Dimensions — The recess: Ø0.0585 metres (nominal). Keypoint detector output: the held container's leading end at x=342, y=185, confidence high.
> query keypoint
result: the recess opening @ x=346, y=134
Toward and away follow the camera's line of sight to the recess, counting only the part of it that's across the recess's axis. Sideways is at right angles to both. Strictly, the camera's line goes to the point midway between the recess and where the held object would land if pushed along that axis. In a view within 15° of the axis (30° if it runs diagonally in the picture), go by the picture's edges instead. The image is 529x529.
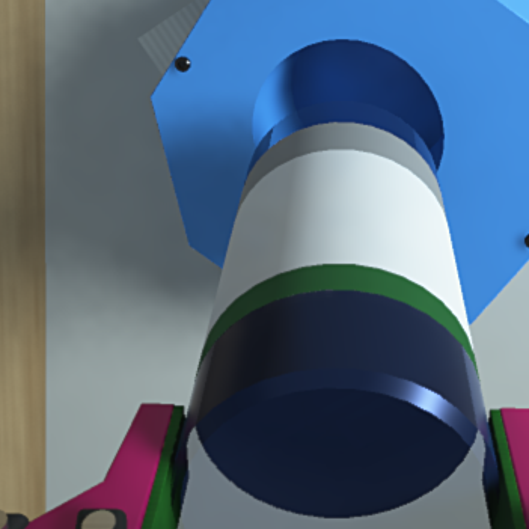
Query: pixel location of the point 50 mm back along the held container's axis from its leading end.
x=340, y=290
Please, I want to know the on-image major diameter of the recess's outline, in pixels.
195 px
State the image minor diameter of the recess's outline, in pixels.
180 px
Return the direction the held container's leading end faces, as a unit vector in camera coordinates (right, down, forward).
[-0.01, -0.39, 0.92]
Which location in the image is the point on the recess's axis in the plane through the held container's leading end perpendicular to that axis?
x=331, y=160
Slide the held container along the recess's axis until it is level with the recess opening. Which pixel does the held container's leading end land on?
x=356, y=158
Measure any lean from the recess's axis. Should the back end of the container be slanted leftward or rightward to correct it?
It should be slanted leftward.
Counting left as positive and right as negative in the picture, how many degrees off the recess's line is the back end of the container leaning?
-12°
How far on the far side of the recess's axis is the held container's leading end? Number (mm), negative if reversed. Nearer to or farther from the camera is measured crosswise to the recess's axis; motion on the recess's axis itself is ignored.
5.2
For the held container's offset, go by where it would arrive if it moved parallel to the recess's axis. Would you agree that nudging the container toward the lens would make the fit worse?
No
